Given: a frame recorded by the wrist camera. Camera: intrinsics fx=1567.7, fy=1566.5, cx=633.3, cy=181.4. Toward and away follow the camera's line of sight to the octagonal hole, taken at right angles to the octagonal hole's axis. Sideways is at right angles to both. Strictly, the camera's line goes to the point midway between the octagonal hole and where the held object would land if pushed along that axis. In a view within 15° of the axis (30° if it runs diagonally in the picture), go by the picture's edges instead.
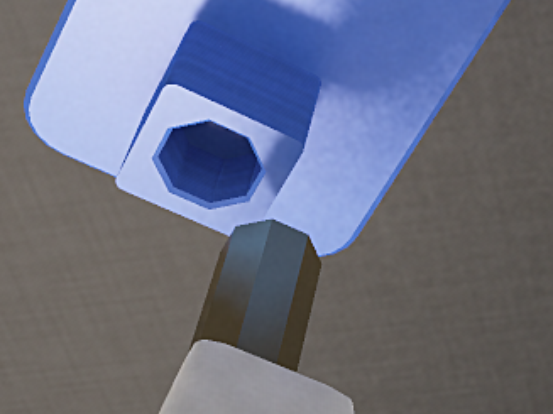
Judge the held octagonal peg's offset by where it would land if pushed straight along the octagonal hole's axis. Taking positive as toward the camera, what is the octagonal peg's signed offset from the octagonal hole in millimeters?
-1.8 mm

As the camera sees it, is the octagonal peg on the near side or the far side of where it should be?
the far side

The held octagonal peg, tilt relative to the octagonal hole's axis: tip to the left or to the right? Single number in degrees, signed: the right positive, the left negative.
+0.1
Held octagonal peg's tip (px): (271, 258)
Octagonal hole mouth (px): (209, 165)
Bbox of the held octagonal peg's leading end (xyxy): [222, 219, 319, 294]
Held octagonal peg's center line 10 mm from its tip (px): (249, 336)
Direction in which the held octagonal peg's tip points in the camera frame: [-0.01, -0.59, 0.81]
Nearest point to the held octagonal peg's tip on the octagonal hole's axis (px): (190, 218)
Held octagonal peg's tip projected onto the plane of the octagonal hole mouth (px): (285, 203)
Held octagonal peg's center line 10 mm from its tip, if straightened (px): (249, 336)
